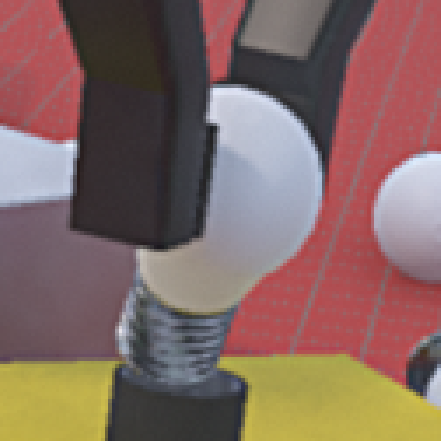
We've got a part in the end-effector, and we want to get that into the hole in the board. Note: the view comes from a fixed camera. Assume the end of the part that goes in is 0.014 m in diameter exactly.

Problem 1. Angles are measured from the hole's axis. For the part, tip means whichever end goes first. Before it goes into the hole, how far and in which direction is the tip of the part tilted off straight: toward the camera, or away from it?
29° away from the camera

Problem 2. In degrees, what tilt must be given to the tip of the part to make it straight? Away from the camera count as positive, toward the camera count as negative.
-29°

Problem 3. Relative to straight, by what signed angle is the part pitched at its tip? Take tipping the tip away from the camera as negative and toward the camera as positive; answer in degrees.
-29°

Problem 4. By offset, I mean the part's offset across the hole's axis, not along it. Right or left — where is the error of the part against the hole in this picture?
Left

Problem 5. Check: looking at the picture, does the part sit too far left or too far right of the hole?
Too far left

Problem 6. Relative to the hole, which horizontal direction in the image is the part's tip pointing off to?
Left

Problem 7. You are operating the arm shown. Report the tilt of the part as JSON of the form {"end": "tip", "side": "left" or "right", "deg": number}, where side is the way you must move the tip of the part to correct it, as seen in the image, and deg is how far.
{"end": "tip", "side": "right", "deg": 8}
